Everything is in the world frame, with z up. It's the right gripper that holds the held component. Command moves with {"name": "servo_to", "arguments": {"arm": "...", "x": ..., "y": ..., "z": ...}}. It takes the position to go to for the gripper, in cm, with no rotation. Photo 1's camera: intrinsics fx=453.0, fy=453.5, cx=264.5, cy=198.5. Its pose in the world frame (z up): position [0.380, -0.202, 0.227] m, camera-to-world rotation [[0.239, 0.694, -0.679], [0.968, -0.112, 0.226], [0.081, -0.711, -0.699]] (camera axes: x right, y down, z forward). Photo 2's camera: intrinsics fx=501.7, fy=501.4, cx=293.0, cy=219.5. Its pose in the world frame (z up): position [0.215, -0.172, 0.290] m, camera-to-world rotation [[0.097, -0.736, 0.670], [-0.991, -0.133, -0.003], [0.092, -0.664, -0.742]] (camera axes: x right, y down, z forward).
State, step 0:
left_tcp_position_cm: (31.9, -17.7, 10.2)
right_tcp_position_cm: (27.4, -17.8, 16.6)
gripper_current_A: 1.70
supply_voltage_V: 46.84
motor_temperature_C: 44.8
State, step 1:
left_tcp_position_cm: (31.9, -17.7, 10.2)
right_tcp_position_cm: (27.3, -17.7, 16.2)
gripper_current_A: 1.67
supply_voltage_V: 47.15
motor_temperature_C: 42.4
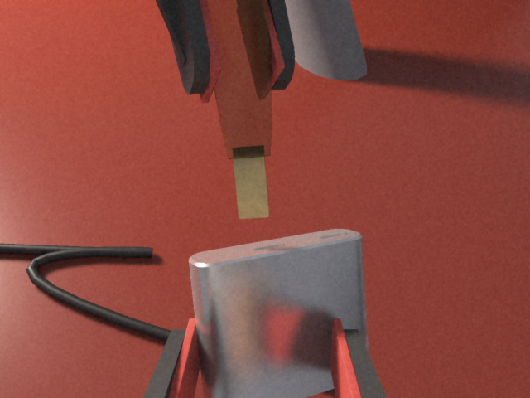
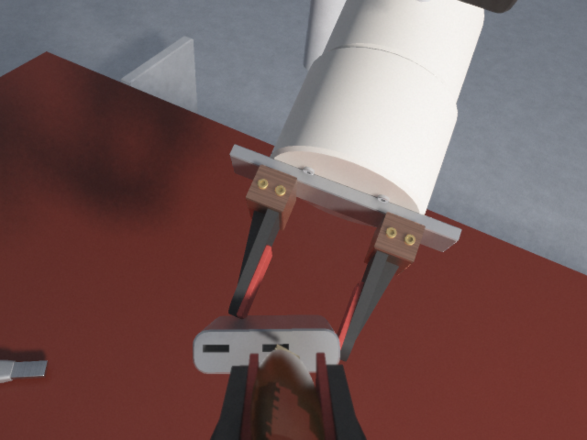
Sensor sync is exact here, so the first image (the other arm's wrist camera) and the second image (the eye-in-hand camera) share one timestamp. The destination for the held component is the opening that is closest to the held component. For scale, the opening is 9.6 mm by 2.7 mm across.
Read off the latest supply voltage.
47.15 V
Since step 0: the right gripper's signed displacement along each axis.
(-0.1, 0.1, -0.4)
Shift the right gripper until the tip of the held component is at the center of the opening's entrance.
{"name": "servo_to", "arguments": {"arm": "right", "x": 27.8, "y": -17.3, "z": 15.4}}
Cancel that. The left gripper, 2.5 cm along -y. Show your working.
Now at (31.9, -17.7, 10.2)
Move by (0.0, -2.5, 0.0)
x: 31.9 + 0.0 = 31.9
y: -17.7 - 2.5 = -20.2
z: 10.2 + 0.0 = 10.2
Final answer: {"name": "servo_to", "arguments": {"arm": "left", "x": 31.9, "y": -20.2, "z": 10.2}}
